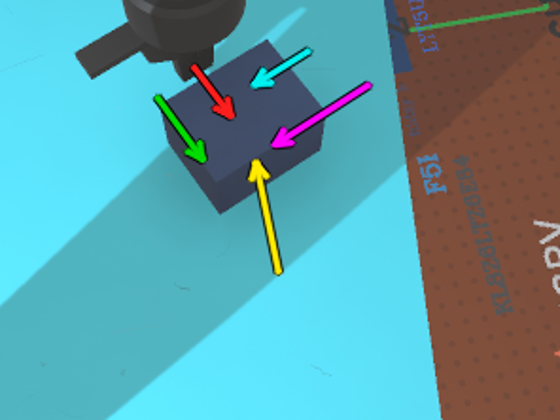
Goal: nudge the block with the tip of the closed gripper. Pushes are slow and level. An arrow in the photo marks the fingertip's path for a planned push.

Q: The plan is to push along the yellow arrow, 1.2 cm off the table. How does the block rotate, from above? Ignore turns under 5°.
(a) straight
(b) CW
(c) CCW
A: a
